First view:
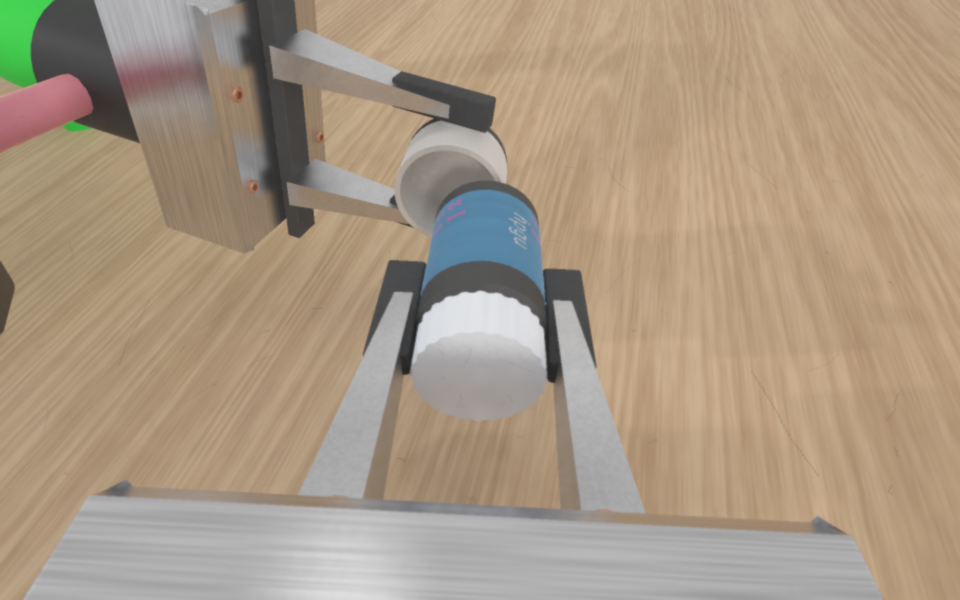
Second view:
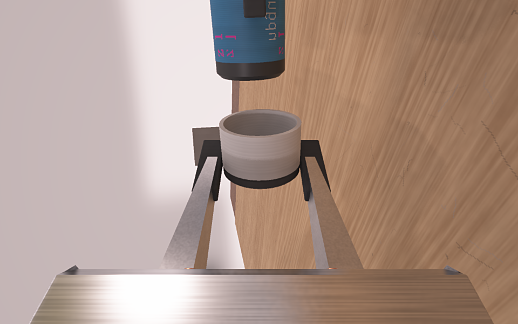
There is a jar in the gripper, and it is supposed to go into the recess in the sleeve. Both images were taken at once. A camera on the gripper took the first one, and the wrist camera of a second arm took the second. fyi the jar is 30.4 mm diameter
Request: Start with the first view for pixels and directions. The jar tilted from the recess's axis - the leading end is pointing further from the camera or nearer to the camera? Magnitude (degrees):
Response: 0°
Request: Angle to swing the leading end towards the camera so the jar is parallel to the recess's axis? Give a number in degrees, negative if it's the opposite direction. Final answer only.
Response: 0
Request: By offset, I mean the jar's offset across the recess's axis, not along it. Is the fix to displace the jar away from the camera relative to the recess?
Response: Yes
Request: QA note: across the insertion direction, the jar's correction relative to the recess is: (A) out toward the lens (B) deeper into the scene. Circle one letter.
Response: B
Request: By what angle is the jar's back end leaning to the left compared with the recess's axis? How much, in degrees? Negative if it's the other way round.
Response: -2
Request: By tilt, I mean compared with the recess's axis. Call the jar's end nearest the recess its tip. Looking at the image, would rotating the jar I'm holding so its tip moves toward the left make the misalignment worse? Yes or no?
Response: Yes
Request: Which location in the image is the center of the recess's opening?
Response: (449, 196)
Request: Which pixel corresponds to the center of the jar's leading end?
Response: (487, 222)
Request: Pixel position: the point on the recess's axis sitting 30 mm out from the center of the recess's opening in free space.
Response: (436, 251)
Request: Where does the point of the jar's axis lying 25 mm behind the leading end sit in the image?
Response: (484, 275)
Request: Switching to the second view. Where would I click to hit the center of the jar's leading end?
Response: (250, 75)
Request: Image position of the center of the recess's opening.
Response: (260, 121)
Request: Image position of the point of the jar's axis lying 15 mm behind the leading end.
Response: (249, 39)
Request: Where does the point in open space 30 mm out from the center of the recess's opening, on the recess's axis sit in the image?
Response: (258, 48)
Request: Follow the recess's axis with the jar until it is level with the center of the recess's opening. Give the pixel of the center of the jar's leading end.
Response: (252, 112)
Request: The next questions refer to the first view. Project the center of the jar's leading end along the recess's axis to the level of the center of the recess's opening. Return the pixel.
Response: (490, 193)
